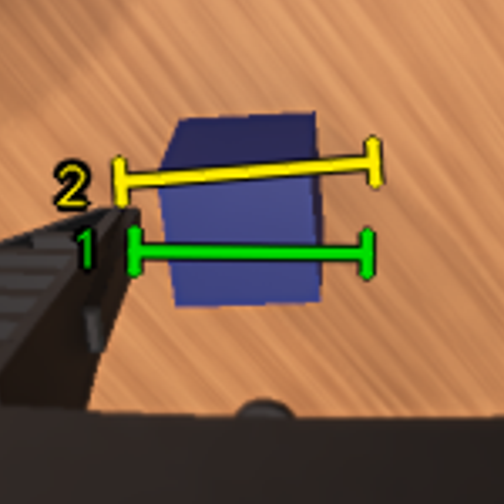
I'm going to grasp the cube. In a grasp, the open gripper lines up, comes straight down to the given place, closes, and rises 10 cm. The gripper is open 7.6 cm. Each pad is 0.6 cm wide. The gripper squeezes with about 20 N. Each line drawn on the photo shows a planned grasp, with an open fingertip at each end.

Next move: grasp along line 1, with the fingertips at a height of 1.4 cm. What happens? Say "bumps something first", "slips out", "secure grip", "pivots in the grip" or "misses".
secure grip
